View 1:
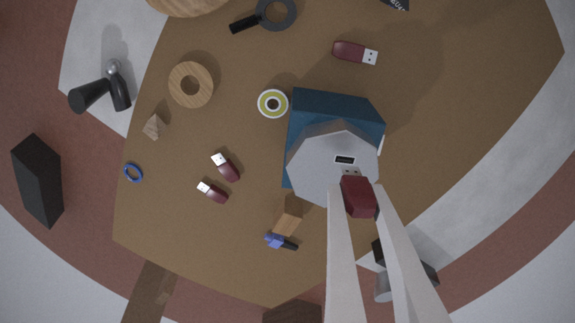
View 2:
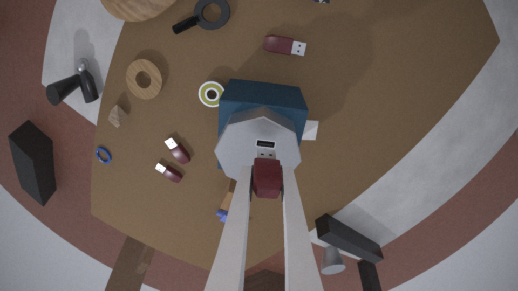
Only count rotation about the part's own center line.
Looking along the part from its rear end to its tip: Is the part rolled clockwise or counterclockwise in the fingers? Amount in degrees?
Clockwise, 8 degrees
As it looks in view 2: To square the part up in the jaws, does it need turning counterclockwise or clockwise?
Counterclockwise
